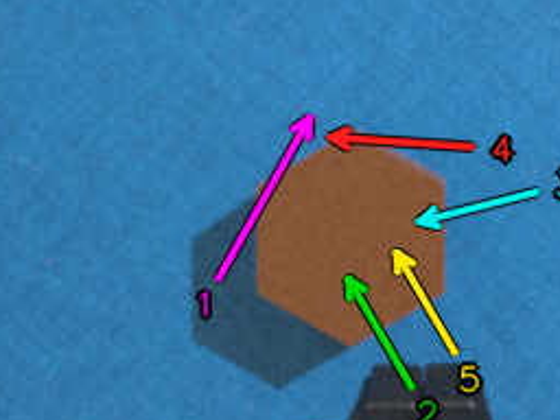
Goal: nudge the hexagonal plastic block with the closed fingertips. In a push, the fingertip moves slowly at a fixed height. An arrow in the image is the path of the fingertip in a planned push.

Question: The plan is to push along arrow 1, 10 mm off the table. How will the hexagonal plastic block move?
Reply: It slides, and turns clockwise by about 25° (seen from above).
